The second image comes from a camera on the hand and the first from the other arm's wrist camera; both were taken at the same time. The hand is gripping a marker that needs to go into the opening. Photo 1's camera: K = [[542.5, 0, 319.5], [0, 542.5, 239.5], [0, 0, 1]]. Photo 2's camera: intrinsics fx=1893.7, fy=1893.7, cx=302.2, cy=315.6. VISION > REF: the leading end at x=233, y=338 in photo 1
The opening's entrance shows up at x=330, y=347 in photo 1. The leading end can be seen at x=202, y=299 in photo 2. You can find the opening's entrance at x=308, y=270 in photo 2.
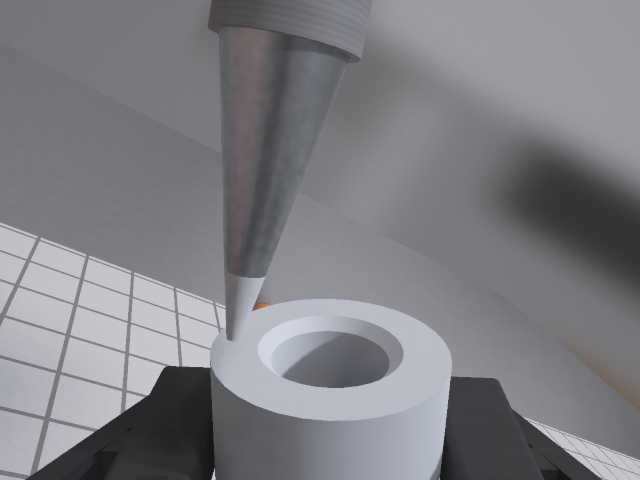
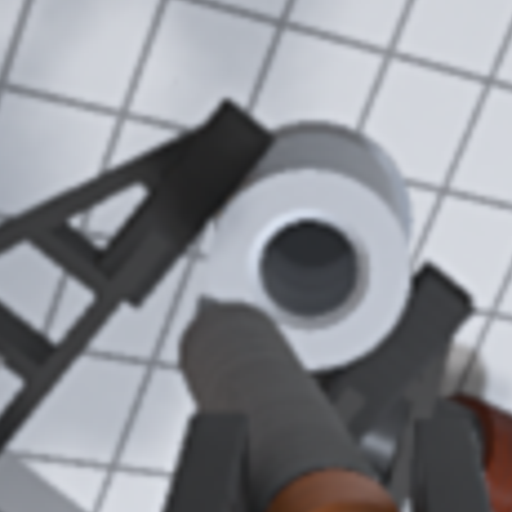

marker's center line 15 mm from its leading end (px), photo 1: x=262, y=173
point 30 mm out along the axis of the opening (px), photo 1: x=339, y=61
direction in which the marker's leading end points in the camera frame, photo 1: [-0.20, 0.96, 0.20]
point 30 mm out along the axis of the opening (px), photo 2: x=303, y=324
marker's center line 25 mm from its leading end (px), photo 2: x=230, y=351
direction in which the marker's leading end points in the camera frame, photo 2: [-0.18, -0.25, 0.95]
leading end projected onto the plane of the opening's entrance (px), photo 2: x=206, y=288
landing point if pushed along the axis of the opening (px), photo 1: x=235, y=397
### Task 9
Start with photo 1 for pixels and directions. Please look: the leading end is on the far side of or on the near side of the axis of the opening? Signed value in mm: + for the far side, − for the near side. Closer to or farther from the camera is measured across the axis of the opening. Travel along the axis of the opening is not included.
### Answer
-9.4
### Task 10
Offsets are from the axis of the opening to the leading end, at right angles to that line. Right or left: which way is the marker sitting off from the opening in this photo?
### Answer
left
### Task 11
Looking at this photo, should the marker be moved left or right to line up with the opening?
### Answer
It should be moved right.
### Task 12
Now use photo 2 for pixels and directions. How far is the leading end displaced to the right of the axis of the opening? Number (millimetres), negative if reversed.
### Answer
-13.2
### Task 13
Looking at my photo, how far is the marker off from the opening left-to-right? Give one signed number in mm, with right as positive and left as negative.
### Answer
-13.2 mm
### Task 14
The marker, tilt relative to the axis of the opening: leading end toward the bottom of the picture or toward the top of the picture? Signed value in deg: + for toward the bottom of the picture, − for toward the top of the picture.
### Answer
-1.4
